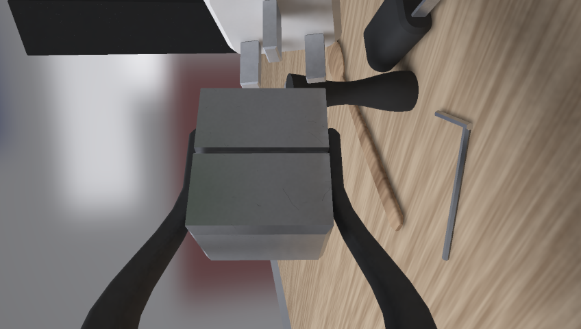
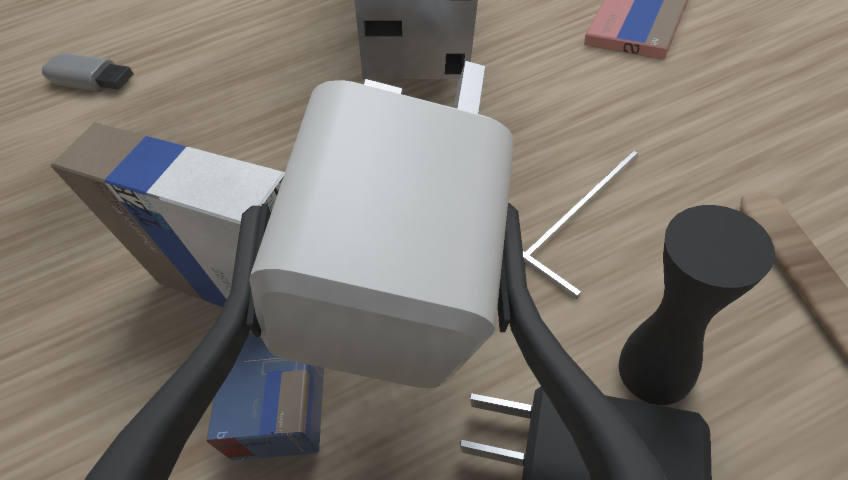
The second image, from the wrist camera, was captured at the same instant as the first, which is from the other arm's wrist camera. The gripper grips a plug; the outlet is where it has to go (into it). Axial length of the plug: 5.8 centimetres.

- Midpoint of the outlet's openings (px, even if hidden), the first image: (265, 117)
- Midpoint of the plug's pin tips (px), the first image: (277, 68)
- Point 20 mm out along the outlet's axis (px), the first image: (266, 63)
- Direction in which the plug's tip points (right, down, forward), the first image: [0.02, 0.96, -0.28]
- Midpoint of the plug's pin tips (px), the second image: (416, 97)
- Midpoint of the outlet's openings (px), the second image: (416, 28)
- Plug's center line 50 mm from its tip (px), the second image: (370, 306)
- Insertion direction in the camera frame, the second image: [-0.02, -0.88, 0.48]
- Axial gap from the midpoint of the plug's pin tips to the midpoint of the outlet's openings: 17.5 mm
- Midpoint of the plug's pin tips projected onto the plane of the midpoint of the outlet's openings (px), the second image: (415, 39)
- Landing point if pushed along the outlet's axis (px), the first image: (277, 116)

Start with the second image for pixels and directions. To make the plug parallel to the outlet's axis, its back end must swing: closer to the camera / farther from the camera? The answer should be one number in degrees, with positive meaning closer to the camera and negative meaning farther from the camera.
-1

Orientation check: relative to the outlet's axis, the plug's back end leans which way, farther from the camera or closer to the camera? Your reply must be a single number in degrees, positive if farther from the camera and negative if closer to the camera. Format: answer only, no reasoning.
-1

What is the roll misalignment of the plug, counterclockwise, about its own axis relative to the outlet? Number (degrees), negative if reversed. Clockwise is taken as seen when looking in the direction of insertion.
-10

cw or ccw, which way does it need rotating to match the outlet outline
ccw

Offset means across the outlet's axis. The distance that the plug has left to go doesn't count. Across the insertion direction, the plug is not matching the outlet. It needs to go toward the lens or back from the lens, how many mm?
Toward the lens, 3.4 mm.

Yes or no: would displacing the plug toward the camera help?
Yes

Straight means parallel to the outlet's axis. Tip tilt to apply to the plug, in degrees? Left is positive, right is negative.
+10°

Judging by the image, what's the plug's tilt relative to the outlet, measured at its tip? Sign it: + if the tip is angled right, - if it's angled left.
10°

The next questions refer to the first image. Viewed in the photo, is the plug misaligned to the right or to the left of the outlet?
Right

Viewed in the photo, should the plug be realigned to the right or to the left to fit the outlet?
Left
